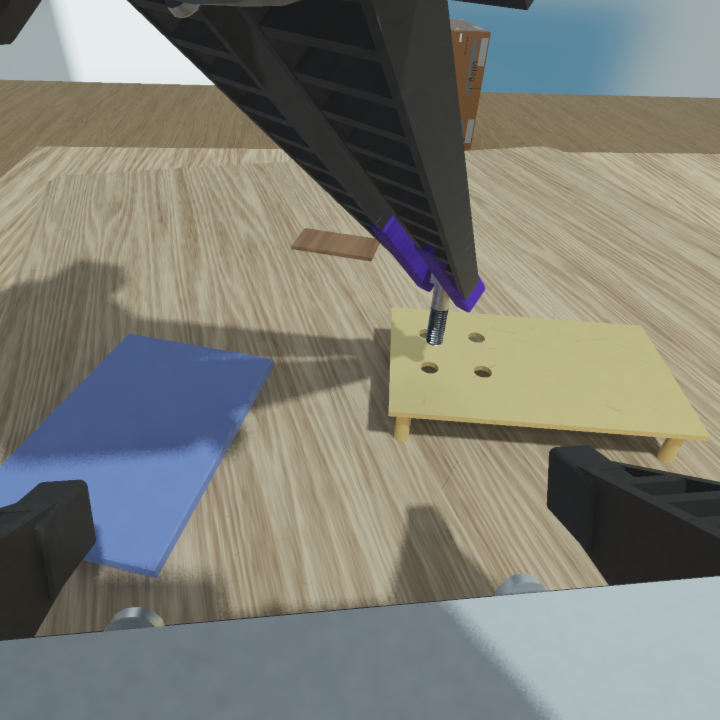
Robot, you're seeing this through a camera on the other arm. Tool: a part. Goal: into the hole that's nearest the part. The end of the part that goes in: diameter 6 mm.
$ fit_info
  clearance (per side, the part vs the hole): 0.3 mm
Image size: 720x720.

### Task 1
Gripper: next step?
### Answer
It's lined up and straight, so guide it straight in.
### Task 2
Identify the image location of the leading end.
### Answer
(434, 341)
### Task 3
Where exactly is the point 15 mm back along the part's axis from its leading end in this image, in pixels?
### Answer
(440, 304)
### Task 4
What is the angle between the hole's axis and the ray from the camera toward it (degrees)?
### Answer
51
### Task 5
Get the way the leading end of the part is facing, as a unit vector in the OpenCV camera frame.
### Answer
[-0.05, 0.78, 0.63]
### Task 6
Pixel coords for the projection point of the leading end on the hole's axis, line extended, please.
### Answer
(434, 341)
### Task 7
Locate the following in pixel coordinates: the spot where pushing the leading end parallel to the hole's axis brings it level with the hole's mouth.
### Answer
(429, 367)
